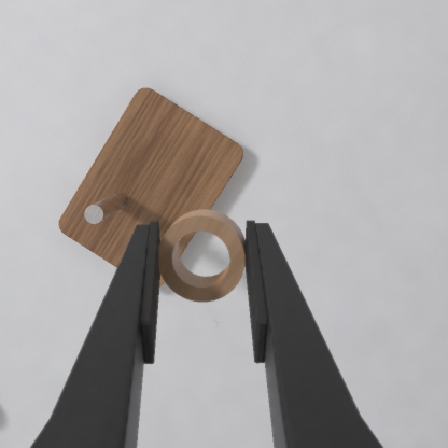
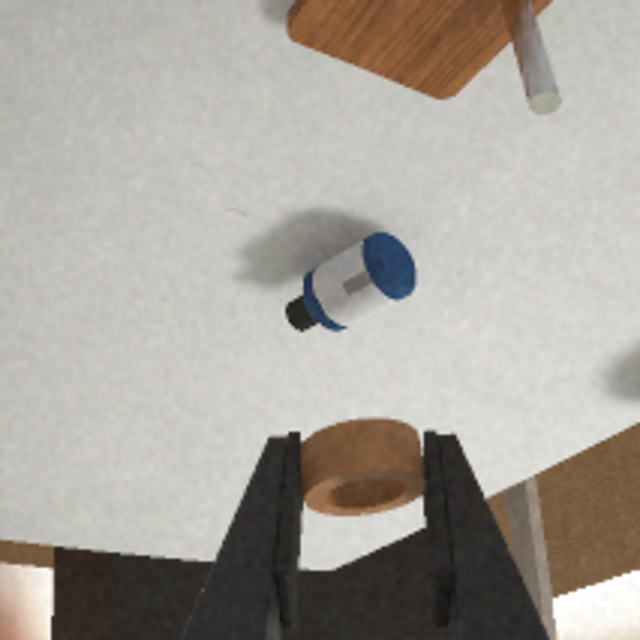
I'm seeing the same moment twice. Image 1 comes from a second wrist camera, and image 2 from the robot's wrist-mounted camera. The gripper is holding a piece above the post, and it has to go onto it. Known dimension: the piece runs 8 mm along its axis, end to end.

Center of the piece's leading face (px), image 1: (205, 250)
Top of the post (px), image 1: (93, 214)
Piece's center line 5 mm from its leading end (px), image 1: (202, 256)
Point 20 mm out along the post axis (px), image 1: (77, 223)
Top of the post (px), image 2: (545, 103)
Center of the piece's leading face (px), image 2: (359, 444)
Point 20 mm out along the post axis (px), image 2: (567, 187)
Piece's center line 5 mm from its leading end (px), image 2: (363, 476)
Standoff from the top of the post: 63.6 mm
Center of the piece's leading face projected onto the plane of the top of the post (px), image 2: (333, 114)
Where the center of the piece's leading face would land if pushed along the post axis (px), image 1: (216, 211)
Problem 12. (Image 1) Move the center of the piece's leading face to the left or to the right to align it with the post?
Left
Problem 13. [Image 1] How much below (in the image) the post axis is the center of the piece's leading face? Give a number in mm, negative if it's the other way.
-1.2
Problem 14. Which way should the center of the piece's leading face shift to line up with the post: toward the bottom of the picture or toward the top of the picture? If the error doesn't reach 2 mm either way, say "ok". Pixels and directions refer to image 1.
ok
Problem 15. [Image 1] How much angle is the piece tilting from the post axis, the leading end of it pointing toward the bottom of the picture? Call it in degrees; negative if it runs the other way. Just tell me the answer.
-3
